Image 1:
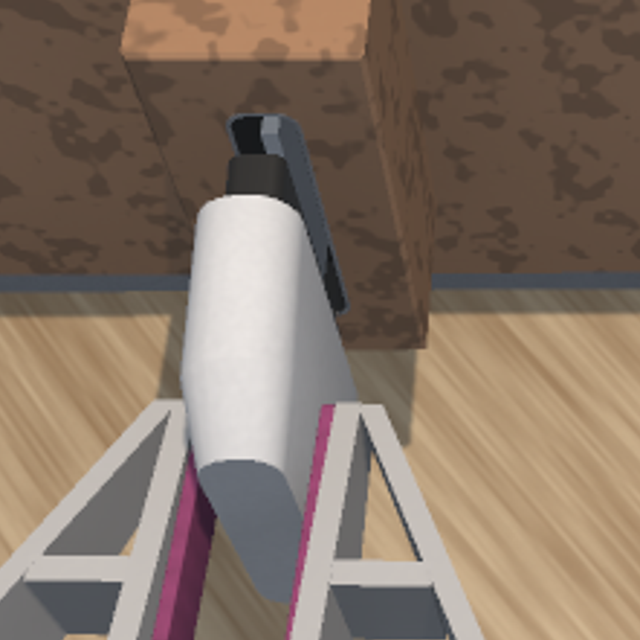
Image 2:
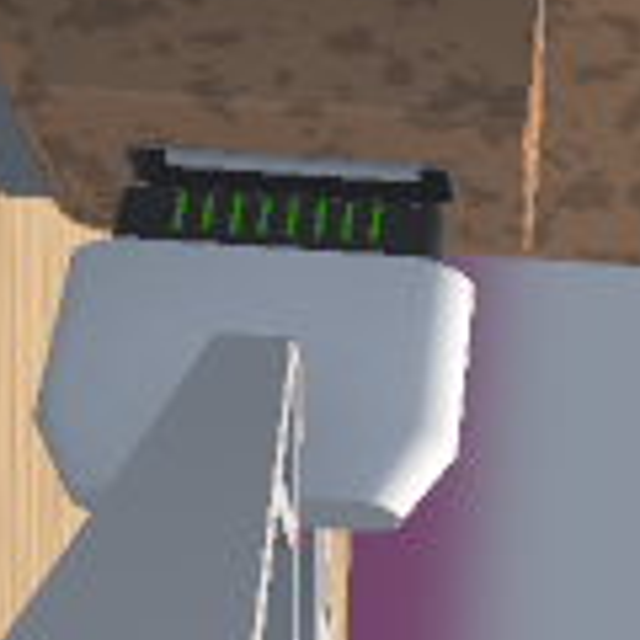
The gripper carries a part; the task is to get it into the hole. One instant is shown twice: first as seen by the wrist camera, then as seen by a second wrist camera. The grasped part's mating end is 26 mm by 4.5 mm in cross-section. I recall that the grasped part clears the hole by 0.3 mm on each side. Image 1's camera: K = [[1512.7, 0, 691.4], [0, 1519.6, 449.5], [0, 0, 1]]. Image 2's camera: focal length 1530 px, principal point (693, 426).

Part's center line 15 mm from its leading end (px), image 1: (279, 404)
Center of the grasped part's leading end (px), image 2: (286, 208)
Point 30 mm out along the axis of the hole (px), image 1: (253, 535)

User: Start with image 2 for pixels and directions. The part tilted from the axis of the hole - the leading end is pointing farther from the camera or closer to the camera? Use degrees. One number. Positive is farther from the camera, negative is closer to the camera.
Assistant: -3

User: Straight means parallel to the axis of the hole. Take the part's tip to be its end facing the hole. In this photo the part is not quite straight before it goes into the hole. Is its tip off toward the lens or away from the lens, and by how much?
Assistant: Toward the lens, 3°
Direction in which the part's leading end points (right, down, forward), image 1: [-0.08, -0.87, 0.49]
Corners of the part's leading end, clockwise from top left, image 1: (225, 153), (284, 150), (342, 338), (293, 341)
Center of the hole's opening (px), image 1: (293, 223)
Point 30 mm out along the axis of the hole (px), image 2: (234, 500)
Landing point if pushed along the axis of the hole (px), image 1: (293, 223)

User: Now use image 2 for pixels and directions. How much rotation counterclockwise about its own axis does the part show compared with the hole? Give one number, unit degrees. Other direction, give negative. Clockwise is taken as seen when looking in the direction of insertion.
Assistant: 1
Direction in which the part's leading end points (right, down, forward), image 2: [0.03, -0.90, 0.43]
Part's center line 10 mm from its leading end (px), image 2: (268, 314)
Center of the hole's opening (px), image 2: (291, 176)
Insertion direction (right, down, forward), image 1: [-0.03, -0.86, 0.50]
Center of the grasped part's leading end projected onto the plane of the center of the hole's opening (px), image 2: (292, 176)
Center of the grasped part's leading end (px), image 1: (289, 254)

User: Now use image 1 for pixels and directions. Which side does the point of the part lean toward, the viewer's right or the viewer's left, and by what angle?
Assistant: The viewer's left, 3°
